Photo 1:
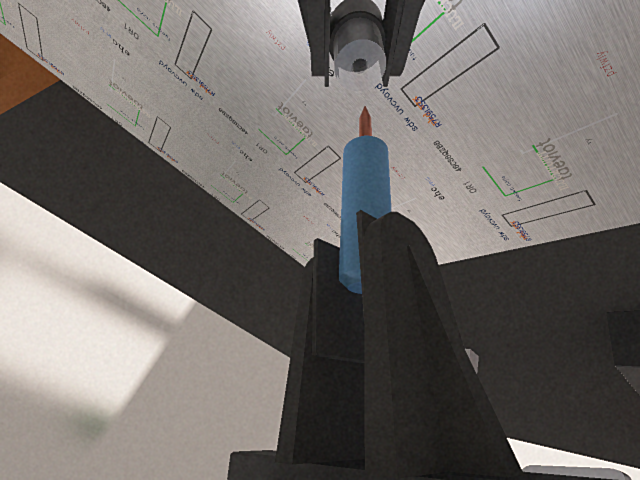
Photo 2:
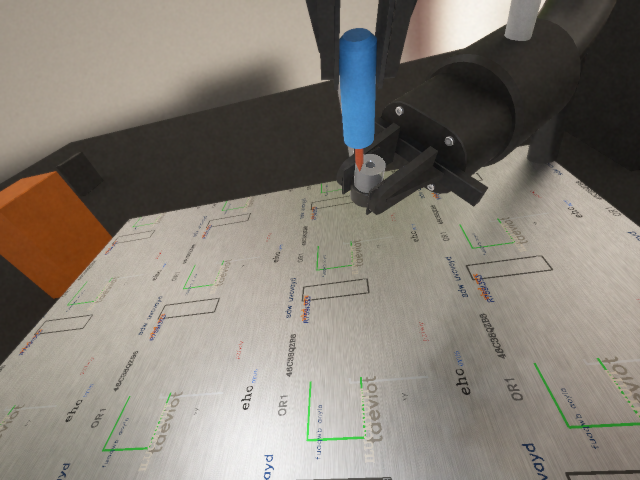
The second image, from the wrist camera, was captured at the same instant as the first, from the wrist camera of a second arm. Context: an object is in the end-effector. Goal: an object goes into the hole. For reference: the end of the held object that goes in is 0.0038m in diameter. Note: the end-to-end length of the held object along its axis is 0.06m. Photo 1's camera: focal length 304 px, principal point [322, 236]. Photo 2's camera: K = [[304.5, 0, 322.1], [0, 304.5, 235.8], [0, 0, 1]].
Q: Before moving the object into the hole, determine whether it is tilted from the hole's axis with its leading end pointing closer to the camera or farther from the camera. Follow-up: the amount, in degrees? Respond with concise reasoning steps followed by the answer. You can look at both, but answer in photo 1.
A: If it were straight, the object would be seen about 35° from end-on
It's seen about 39° from end-on
Its back end leans 39 - 35 = 4° farther from the camera, so its leading end points closer to the camera
Answer: Closer, 4 degrees
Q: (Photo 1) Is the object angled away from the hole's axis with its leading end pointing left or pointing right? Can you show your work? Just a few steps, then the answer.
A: Leading end at [365, 106]
30 mm back along its center line: [365, 182]
If it were straight, that would be at [373, 177]
The difference has a component of 8.4 px left
At about 3.82 px/mm, that's 8.4 / 3.82 = 2.2 mm
Its back end leans asin(2.2 / 30) = 4° that way, so its leading end points right
Answer: Right
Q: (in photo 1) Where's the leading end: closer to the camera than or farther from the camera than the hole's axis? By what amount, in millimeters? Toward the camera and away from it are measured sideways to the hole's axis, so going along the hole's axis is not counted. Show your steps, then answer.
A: Photo 1: leading end at [365, 106], hole at [360, 67]
Photo 2: leading end at [359, 170], hole at [370, 164]
Let g be the gap along the axis, d the offset away from photo 1's camera, and s the offset to the right in photo 1
s ≈ 0.1 mm
In photo 1 it looks 11.1 mm out along the axis: 0.49 g + 0.87 d = 11.1
In photo 2 it looks -3.6 mm out along the axis: 0.72 g - 0.62 d - 0.31 s = -3.6
Solving: g = 4.1 mm, d = 10.5 mm
Answer: Farther, 10.5 mm
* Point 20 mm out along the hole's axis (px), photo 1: [365, 109]
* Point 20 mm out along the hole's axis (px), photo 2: [375, 131]
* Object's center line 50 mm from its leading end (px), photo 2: [357, 65]
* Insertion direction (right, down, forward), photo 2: [0.03, 0.54, 0.84]
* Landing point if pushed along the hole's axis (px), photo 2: [359, 176]
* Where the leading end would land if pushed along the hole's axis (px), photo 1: [364, 98]
